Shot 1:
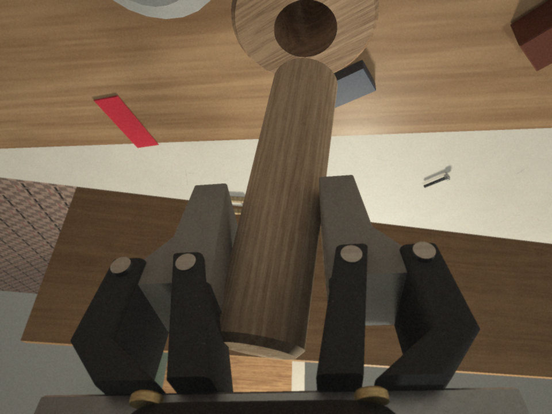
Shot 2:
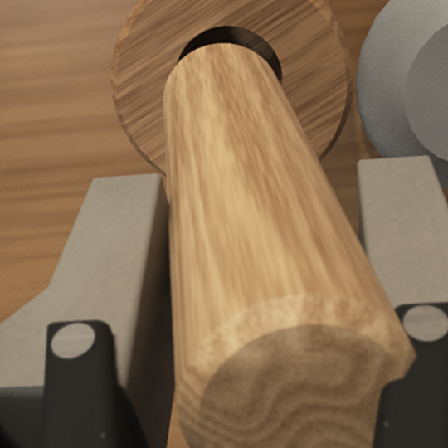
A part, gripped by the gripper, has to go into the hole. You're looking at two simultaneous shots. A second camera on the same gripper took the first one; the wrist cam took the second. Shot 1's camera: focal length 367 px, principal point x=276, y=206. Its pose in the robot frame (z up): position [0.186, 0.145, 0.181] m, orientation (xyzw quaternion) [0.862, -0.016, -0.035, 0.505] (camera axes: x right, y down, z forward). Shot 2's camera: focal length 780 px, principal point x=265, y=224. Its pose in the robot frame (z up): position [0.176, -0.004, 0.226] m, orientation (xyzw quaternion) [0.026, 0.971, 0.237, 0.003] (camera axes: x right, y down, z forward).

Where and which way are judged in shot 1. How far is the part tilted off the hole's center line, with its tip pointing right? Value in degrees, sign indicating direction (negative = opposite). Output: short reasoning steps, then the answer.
Tip at x=305, y=81
50 mm back along its center line: x=285, y=193
If it were straight, that would be at x=305, y=194
The difference has a component of 19.8 px left
At about 3.22 px/mm, that's 19.8 / 3.22 = 6.1 mm
Its back end leans asin(6.1 / 50) = 7° that way, so its tip points right
=> 7
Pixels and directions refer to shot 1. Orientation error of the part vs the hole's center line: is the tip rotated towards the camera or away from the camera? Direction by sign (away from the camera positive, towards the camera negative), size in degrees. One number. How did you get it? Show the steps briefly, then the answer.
If it were straight, the part would be seen about 42° from end-on
It's seen about 42° from end-on
Its back end leans 42 - 42 = 0°
=> 0
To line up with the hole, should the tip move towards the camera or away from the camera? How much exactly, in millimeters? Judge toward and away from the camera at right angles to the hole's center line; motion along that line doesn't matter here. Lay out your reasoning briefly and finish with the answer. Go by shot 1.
Shot 1: tip at x=305, y=81, hole at x=305, y=30
Shot 2: tip at x=221, y=99, hole at x=228, y=79
Let g be the gap along the axis, d the offset away from shot 1's camera, and s the offset to the right in shot 1
s ≈ 0.3 mm
In shot 1 it looks 17.3 mm out along the axis: 0.57 g + 0.82 d = 17.3
In shot 2 it looks 4.1 mm out along the axis: 0.29 g - 0.94 d + 0.18 s = 4.1
Solving: g = 25.3 mm, d = 3.5 mm
=> 3.5 mm towards
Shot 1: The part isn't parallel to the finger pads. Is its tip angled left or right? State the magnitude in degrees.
10 degrees right
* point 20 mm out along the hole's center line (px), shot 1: x=305, y=64
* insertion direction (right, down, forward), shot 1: [0.04, -0.87, 0.49]
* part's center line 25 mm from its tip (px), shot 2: x=233, y=142
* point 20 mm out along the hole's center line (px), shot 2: x=225, y=107
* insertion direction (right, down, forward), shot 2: [-0.01, -0.46, 0.89]
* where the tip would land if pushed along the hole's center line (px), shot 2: x=226, y=65
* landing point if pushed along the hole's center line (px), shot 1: x=306, y=38
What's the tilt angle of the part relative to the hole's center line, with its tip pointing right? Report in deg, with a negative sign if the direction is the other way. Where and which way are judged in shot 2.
-7
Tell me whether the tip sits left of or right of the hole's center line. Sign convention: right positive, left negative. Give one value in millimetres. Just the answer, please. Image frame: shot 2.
-1.0
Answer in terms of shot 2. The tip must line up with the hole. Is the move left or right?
right
